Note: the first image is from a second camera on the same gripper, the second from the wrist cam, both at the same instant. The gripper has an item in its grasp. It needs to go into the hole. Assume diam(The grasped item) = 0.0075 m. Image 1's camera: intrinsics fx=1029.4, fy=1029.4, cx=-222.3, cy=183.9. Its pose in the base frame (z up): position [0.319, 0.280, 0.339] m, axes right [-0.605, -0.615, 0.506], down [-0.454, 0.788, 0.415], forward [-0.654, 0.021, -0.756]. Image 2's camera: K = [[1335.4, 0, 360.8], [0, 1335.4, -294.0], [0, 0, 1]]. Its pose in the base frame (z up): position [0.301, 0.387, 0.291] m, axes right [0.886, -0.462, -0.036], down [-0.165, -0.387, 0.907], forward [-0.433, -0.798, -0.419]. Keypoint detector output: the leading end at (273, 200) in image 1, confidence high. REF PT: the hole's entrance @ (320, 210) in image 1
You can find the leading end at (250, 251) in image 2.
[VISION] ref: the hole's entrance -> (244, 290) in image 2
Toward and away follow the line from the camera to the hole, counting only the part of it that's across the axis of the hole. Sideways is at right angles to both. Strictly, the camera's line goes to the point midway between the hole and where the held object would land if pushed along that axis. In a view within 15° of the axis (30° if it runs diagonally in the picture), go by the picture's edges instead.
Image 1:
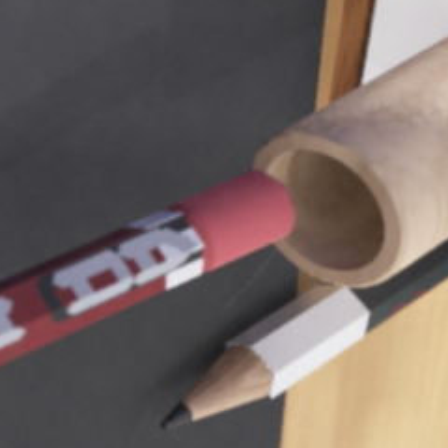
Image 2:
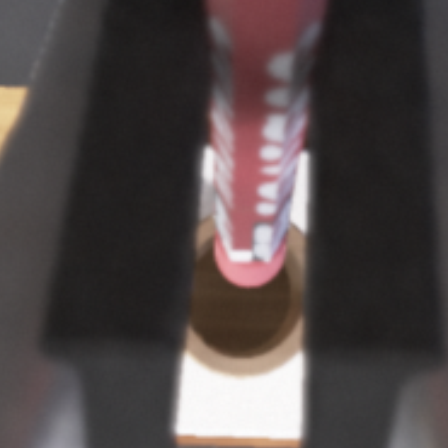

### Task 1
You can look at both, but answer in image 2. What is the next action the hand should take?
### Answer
Swing the item's tail end 9° down in the image, pivoting on its leading end. Move the item 3.9 mm down in the image. Then push it straight in.
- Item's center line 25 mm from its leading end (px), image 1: (68, 291)
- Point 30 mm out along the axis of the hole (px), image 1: (103, 346)
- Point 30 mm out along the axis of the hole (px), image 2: (253, 284)
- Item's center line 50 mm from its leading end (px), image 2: (258, 116)
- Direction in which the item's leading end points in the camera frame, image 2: [-0.08, 0.55, 0.83]
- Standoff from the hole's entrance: 2.1 mm
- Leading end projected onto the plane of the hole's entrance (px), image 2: (249, 252)
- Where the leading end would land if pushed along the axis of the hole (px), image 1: (287, 192)
